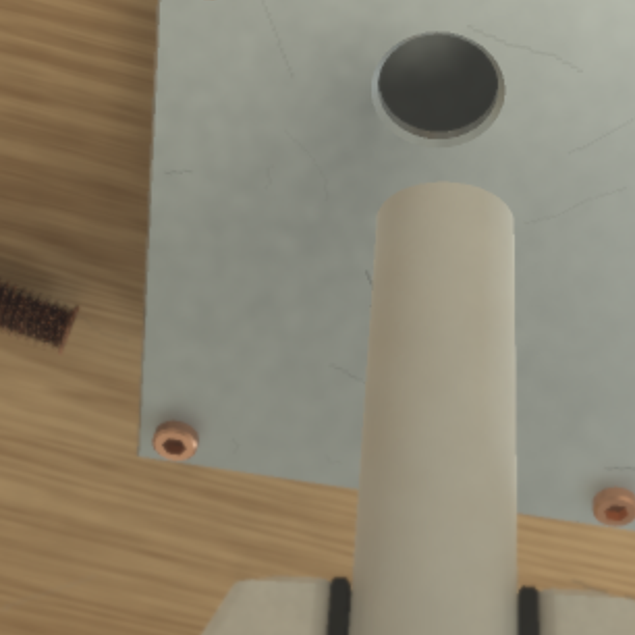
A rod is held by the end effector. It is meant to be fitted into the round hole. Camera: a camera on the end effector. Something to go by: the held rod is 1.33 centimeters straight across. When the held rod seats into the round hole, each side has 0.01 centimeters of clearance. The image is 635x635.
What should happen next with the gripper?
Tilt the rod's tail end 19° to the near side, pivoting on its tip. Shift the rod 1.3 mm left and 0.9 mm to the near side. Then slide it straight in.
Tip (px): (444, 223)
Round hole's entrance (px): (437, 91)
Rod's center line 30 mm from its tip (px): (436, 518)
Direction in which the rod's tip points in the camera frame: [0.07, -0.81, 0.59]
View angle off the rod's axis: 55°
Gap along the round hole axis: 23.5 mm
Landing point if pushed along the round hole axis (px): (449, 99)
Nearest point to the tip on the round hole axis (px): (431, 214)
